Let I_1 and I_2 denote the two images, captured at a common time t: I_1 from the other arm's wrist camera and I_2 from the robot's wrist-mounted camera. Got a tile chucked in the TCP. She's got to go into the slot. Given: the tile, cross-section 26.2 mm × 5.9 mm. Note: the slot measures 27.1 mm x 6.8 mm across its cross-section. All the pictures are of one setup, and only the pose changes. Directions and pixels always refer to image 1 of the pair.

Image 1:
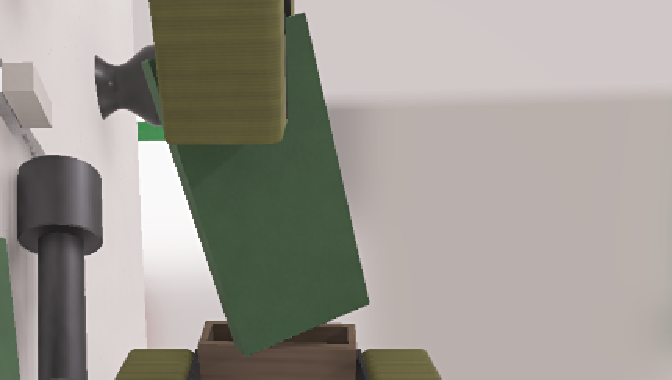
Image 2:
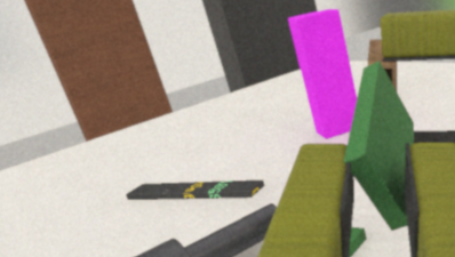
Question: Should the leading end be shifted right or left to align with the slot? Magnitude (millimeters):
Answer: left, 4.7 mm

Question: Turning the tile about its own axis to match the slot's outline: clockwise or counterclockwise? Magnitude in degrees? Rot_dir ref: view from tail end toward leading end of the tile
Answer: clockwise, 27 degrees

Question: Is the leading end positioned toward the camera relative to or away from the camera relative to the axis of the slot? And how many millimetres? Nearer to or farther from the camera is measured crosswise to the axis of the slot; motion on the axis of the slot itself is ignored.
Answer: toward, 2.6 mm

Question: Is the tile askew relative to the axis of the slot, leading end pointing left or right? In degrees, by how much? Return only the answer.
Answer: right, 15 degrees

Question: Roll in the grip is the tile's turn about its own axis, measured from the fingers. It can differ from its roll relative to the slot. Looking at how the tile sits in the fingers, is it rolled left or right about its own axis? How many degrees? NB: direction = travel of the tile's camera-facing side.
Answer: right, 27 degrees

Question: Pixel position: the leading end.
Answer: [302, 325]

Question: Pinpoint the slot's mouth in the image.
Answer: [278, 333]

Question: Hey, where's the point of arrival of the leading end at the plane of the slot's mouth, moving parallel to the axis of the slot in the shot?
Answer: [302, 340]

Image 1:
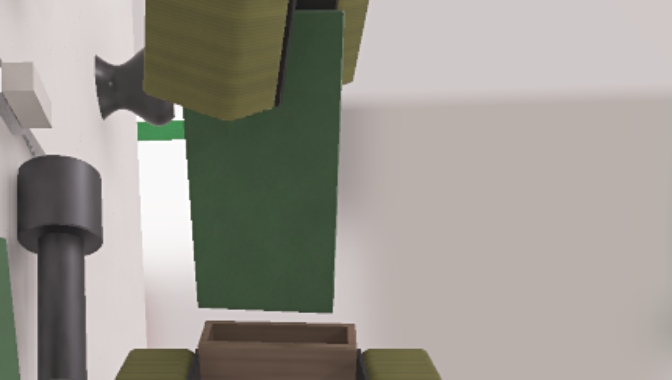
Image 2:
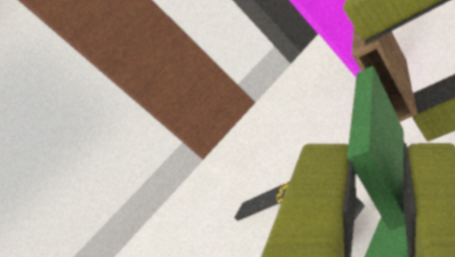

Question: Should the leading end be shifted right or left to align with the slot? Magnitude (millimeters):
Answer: right, 2.2 mm

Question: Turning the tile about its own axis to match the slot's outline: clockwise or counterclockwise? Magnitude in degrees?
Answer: counterclockwise, 3 degrees

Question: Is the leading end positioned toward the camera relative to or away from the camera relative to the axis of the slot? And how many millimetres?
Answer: away, 3.6 mm

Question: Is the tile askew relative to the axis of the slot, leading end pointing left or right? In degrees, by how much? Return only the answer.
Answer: 0 degrees

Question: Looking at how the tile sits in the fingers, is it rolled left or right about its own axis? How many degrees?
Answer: right, 24 degrees

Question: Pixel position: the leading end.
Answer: [266, 304]

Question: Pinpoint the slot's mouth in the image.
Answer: [278, 333]

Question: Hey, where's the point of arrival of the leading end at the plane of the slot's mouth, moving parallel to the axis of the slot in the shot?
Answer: [266, 324]

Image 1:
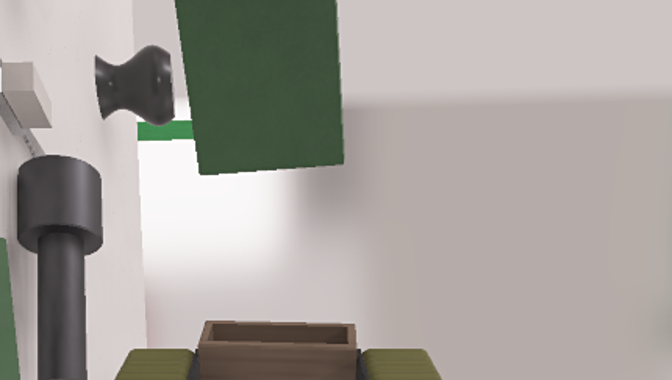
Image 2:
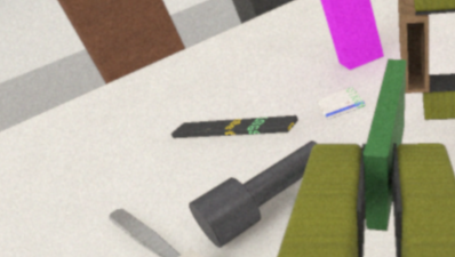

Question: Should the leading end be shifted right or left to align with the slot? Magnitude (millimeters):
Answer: right, 0.6 mm

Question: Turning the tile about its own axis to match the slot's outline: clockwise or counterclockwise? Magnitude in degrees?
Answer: counterclockwise, 3 degrees

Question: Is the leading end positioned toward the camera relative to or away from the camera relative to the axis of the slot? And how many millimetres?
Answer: away, 8.7 mm

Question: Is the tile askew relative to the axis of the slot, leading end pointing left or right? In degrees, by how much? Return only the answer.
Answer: right, 5 degrees

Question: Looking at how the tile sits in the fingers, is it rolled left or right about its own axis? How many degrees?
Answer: 0 degrees

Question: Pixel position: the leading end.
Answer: [272, 168]

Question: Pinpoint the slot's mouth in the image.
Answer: [278, 333]

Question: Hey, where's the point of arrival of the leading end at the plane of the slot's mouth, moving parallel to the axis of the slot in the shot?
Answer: [274, 312]
